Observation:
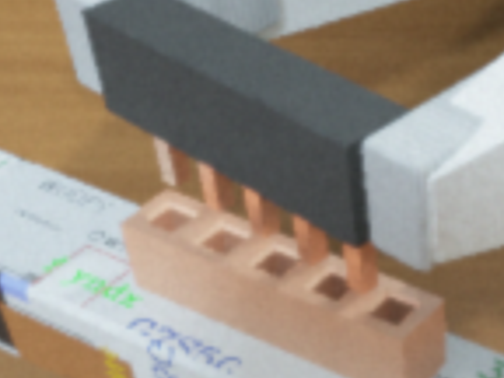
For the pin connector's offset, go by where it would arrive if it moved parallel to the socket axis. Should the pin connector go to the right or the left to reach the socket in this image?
The right

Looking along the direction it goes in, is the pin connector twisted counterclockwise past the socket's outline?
No.

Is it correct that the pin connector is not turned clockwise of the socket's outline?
No

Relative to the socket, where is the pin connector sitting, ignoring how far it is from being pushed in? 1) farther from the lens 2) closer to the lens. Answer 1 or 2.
1

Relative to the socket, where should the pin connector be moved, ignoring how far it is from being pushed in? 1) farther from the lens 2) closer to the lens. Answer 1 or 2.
2
